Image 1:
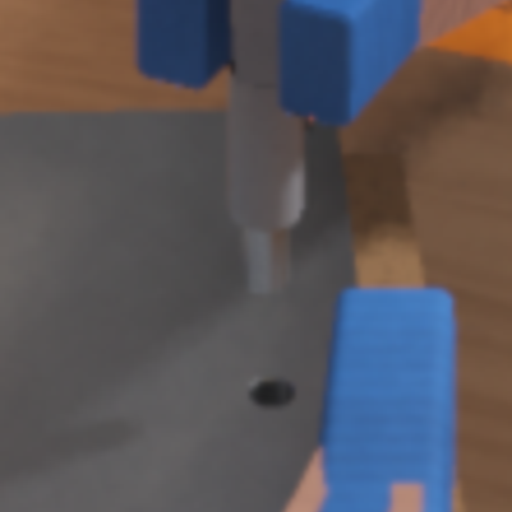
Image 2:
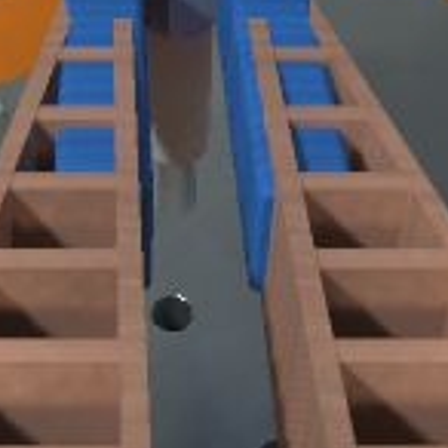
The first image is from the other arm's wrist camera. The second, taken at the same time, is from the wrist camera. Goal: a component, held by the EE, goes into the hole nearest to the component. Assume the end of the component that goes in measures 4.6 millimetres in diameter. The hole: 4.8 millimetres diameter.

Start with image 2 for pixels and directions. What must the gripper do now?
Move the component 1.8 mm to the near side. Then guide it straight in.
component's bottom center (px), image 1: [265, 279]
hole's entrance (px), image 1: [271, 392]
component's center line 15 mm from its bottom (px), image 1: [265, 154]
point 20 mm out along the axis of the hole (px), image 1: [272, 235]
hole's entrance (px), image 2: [172, 313]
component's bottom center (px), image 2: [174, 201]
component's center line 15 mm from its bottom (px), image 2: [176, 92]
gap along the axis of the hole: 15.7 mm
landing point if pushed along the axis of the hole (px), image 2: [170, 300]
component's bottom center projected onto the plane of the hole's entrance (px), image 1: [265, 402]
